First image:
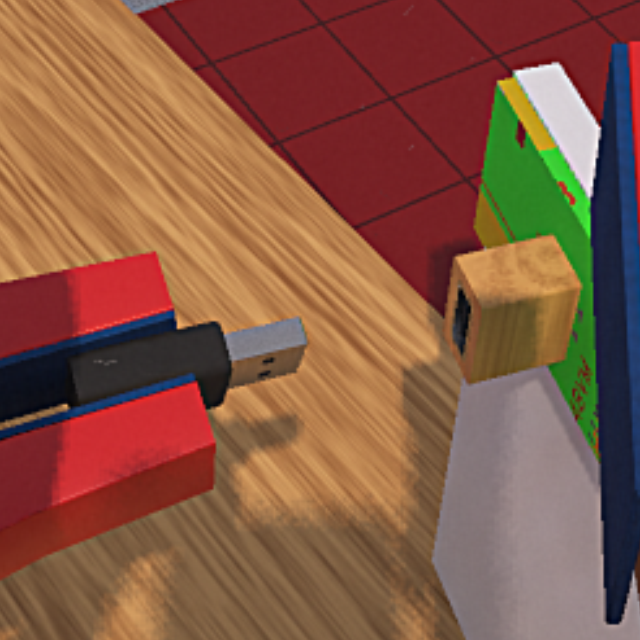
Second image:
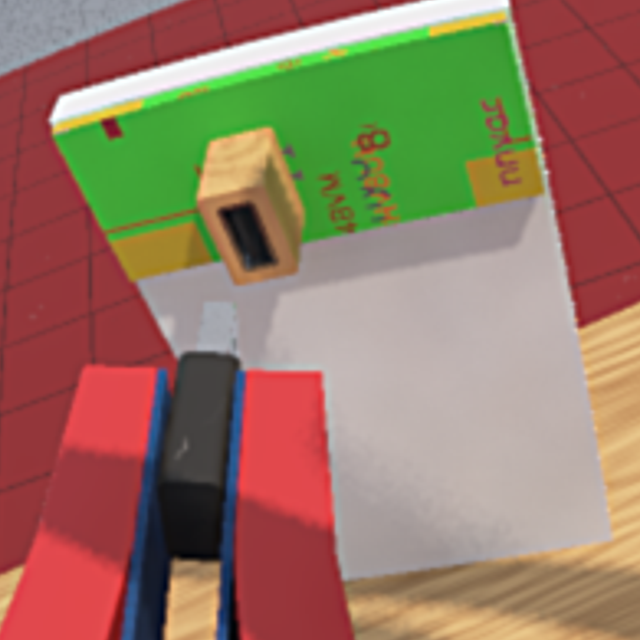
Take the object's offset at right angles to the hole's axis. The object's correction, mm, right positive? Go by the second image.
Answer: 1.7 mm

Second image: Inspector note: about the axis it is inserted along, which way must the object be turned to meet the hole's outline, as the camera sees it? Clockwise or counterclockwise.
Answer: counterclockwise

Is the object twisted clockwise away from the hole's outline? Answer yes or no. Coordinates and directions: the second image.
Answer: Yes

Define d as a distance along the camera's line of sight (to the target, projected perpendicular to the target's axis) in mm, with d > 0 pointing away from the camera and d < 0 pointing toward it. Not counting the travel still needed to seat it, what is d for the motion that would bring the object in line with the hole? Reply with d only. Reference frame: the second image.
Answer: 3.5

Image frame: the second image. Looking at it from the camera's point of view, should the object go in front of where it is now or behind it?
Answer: behind
